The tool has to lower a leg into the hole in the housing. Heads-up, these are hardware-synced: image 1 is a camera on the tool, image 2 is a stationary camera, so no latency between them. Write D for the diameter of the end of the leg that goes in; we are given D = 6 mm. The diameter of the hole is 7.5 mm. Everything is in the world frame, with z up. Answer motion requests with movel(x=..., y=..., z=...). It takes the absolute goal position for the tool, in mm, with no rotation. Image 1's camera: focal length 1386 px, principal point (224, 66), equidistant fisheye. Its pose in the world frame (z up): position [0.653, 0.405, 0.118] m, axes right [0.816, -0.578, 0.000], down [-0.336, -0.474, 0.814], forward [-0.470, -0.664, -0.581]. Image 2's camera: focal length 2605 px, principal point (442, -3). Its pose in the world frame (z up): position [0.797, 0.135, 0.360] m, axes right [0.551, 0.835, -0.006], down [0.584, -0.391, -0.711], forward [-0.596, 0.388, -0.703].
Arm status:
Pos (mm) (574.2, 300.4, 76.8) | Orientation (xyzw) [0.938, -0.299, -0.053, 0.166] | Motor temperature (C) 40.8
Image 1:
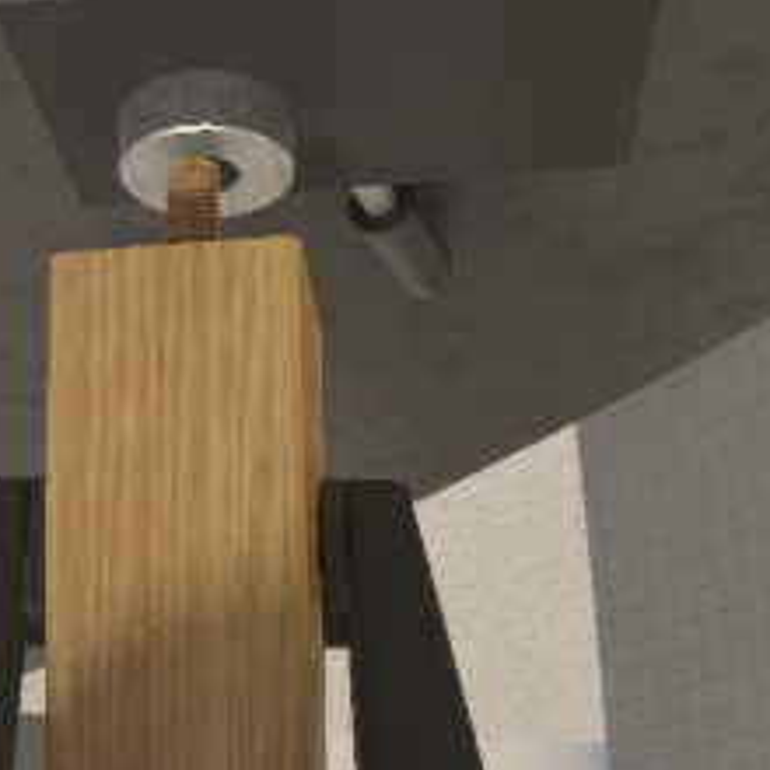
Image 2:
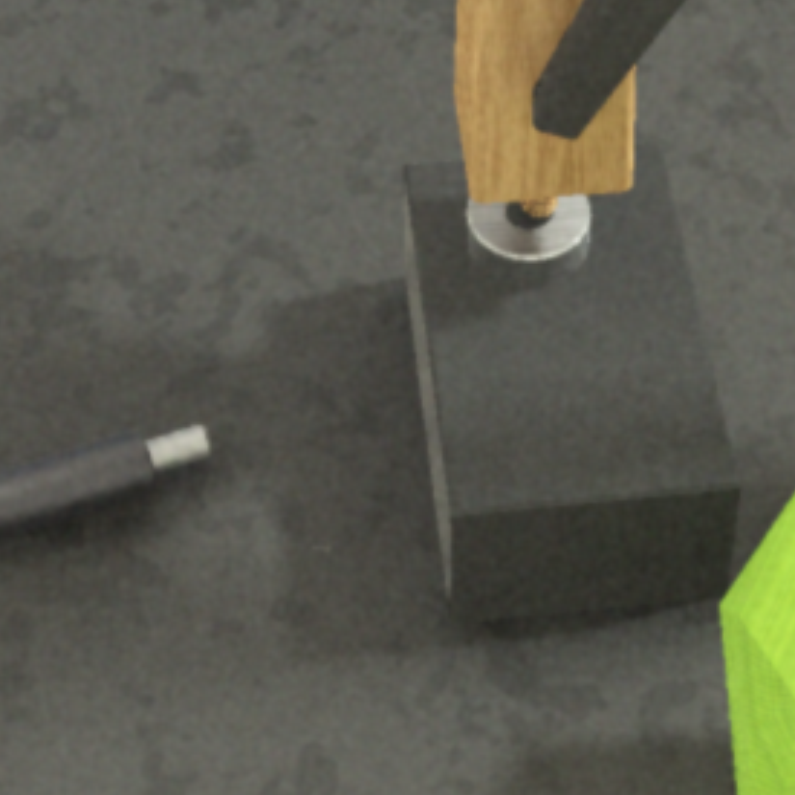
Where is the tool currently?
(574.2, 300.4, 76.8)
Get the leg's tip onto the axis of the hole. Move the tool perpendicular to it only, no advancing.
movel(x=574.4, y=298.2, z=76.8)
